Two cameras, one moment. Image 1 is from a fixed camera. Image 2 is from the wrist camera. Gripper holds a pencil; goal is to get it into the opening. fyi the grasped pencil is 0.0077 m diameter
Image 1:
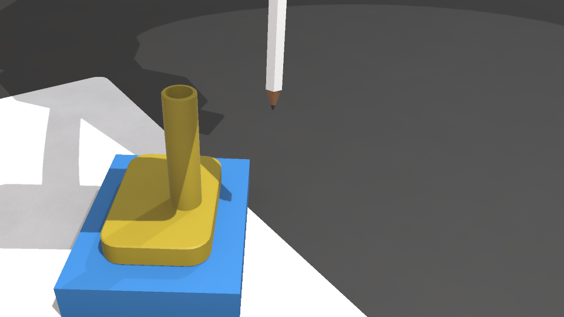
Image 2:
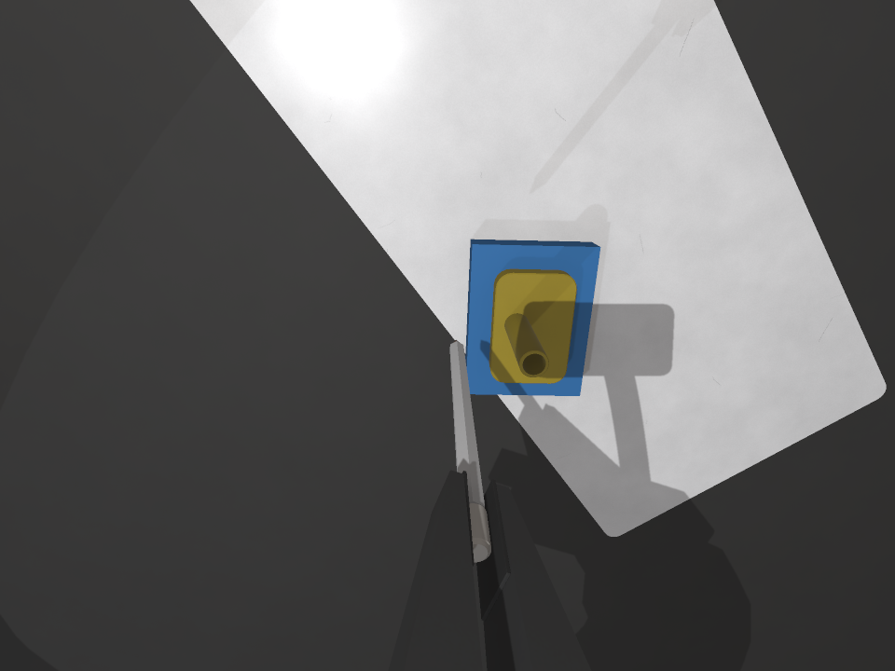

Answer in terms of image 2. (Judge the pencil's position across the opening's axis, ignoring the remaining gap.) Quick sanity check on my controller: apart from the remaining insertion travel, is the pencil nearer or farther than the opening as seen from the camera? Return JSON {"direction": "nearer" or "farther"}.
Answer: {"direction": "nearer"}
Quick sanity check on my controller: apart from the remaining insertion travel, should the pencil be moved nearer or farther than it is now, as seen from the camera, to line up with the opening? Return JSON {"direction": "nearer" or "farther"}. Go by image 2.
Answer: {"direction": "farther"}
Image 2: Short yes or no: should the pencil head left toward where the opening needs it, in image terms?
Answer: No
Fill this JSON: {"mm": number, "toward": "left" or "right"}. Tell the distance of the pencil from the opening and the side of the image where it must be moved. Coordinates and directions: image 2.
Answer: {"mm": 36, "toward": "right"}
